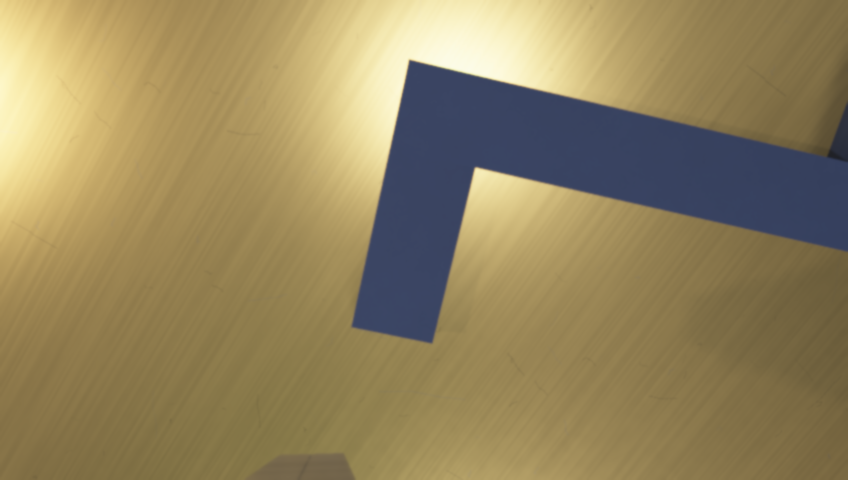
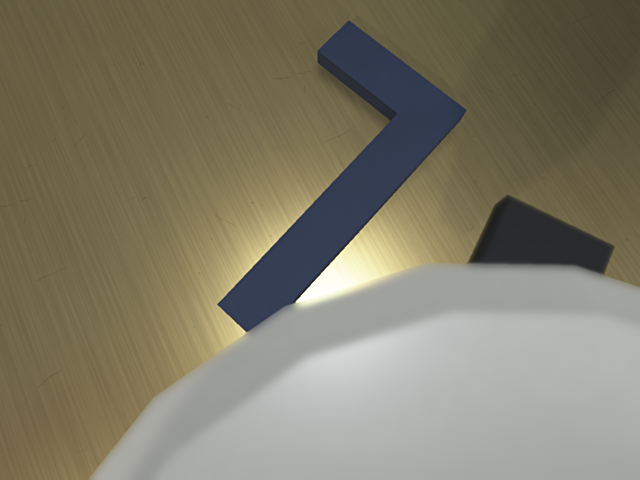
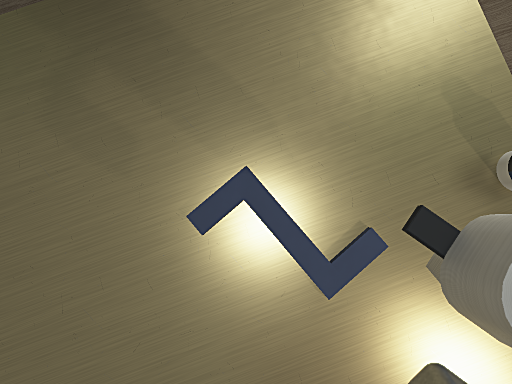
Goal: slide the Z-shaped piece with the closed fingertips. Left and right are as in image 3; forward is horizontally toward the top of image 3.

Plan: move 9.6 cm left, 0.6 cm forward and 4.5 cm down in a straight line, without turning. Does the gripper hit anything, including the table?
No
